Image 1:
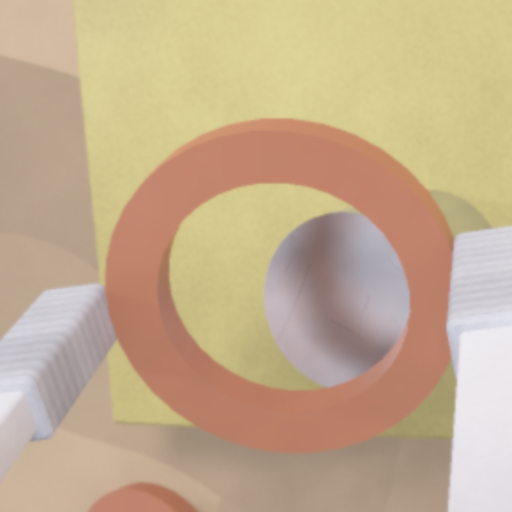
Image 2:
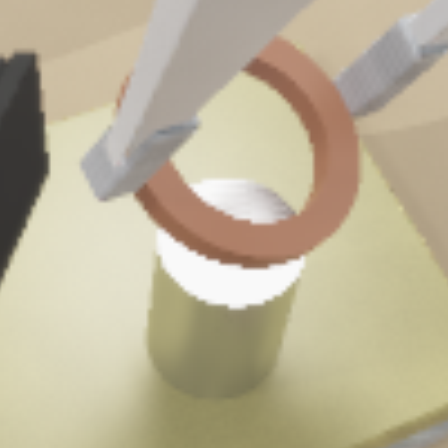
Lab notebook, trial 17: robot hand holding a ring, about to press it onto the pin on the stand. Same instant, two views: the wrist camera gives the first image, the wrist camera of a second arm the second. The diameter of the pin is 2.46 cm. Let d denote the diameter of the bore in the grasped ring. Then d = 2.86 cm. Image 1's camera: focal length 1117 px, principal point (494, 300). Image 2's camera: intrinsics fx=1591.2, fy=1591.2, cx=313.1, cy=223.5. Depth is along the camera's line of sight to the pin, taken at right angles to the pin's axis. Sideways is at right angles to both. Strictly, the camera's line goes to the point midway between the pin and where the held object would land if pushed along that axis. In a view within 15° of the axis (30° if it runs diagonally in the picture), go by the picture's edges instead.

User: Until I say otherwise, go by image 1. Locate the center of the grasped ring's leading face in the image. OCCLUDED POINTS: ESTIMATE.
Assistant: (291, 284)
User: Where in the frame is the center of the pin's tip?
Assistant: (347, 303)
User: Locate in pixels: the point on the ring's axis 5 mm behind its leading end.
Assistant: (284, 302)
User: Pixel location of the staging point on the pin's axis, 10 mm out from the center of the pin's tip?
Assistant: (316, 317)
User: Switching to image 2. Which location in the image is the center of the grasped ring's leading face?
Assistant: (233, 149)
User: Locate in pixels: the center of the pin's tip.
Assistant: (232, 240)
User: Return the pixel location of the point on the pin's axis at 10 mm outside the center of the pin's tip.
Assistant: (238, 208)
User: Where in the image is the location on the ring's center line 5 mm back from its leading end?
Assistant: (247, 136)
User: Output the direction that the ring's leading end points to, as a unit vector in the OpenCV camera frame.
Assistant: [-0.47, 0.37, 0.80]
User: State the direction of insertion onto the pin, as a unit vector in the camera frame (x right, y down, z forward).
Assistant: [-0.14, 0.52, 0.84]
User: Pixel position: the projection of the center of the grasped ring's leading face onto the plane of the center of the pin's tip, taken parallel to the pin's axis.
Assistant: (222, 211)
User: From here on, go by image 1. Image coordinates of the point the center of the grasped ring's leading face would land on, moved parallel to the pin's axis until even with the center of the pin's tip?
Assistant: (351, 261)
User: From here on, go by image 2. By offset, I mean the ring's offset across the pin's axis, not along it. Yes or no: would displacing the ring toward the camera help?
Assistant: Yes
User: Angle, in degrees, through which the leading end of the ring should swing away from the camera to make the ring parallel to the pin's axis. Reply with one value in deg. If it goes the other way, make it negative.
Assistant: -4
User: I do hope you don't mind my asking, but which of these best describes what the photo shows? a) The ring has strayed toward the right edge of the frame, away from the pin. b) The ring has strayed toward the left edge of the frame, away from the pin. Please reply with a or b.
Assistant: b
